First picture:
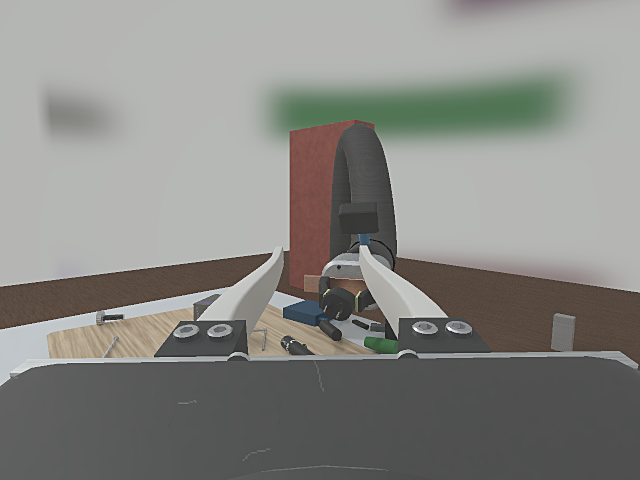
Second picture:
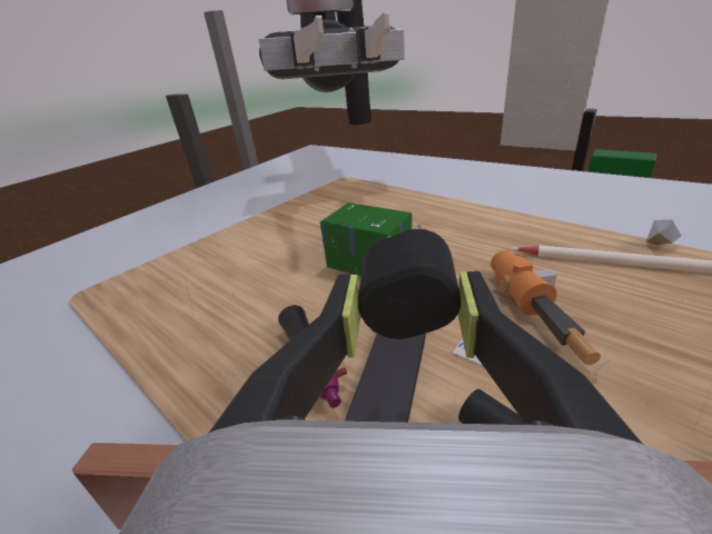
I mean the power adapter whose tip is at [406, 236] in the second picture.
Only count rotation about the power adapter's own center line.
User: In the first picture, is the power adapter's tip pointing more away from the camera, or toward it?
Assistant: toward

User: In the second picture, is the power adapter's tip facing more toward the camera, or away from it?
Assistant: away

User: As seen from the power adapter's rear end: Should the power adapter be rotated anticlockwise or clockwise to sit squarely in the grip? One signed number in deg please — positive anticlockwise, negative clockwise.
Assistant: -22
